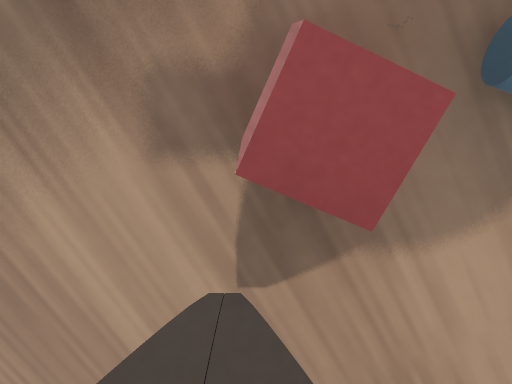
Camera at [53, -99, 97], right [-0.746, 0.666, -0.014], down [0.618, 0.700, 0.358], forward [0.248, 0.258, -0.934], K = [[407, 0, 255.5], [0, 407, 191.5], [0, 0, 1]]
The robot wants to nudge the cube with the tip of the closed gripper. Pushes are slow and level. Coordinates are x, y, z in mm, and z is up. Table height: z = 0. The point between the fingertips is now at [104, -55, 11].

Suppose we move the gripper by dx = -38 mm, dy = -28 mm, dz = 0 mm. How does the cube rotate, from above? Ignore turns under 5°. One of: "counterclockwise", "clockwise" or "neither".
clockwise
